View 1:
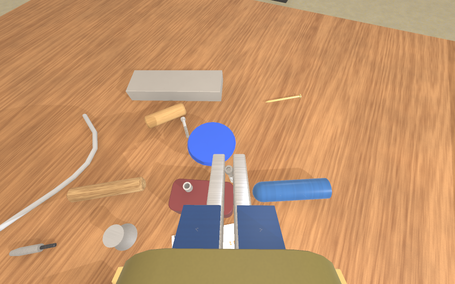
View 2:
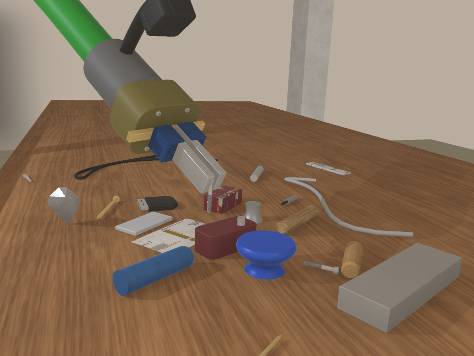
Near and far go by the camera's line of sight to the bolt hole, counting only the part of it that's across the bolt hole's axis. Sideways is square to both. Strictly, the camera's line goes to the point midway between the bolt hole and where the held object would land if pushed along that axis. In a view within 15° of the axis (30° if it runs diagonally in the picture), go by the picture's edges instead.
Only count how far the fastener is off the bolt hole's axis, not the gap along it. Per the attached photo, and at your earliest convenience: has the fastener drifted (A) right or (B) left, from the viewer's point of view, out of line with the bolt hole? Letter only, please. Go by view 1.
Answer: A

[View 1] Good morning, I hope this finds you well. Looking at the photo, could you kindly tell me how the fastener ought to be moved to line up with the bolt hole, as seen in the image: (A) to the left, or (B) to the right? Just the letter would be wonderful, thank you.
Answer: A

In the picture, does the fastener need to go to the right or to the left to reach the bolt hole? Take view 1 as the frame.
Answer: It needs to go to the left.

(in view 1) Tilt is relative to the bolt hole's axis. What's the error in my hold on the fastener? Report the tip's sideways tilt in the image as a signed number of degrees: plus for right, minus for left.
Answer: 4.9°

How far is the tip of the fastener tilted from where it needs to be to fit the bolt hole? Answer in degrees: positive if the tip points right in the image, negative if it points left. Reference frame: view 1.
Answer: +4.9°

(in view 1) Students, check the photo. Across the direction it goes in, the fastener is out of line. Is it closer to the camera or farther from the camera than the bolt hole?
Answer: Closer

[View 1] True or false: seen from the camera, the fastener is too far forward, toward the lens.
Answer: True

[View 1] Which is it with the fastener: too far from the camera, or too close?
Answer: Too close to the camera, 19 mm.
